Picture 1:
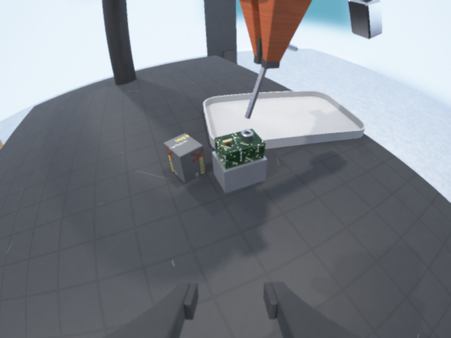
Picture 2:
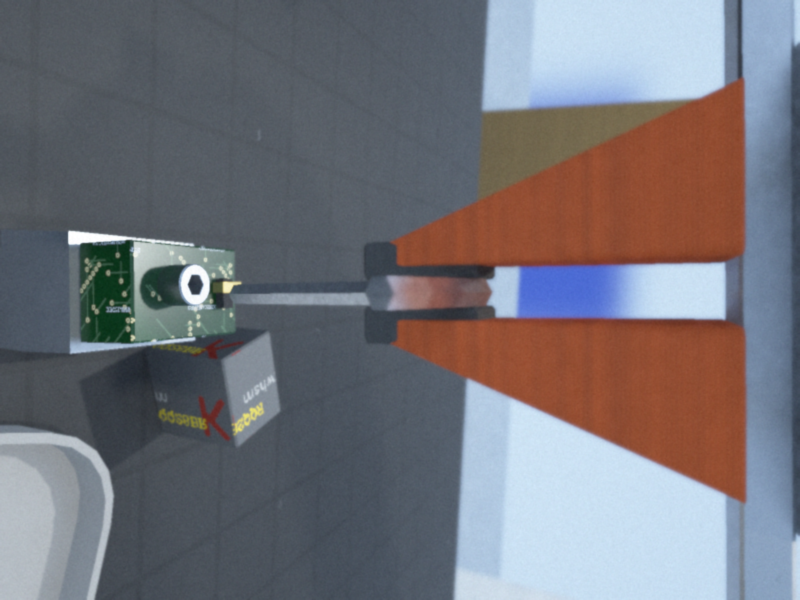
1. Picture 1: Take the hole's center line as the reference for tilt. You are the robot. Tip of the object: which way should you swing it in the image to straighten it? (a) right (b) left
a
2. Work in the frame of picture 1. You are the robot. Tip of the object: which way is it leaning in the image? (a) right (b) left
b
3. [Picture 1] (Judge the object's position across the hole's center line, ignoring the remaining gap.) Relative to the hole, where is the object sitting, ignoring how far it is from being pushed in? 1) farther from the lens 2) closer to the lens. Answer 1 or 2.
1
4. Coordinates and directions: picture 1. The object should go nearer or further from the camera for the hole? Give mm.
Nearer, 2.2 mm.
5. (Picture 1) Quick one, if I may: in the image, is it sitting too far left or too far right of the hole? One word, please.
left
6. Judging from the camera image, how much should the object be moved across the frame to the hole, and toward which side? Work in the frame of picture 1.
0.7 mm toward the right
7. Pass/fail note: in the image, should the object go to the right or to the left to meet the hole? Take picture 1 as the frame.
To the right
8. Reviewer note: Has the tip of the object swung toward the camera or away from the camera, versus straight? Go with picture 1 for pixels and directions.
The tip has swung 9° toward the camera.
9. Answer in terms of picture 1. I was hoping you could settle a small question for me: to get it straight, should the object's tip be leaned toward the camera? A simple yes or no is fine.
No
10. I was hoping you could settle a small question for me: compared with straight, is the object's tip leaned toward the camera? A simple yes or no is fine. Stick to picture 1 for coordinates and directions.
Yes
